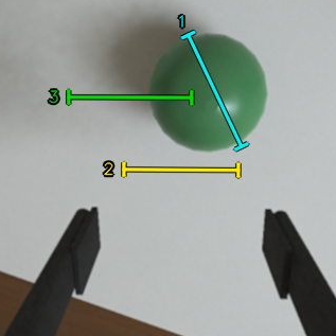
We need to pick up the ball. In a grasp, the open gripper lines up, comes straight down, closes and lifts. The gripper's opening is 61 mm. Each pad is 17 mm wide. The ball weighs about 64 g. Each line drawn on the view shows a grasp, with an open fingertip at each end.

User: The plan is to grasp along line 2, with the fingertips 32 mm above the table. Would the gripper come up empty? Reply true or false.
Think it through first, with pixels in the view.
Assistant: Open fingertips: (123, 169) and (238, 170)
Way in: clear.
Between the pads: nothing. They close 2 mm to the side of it.
Answer: true
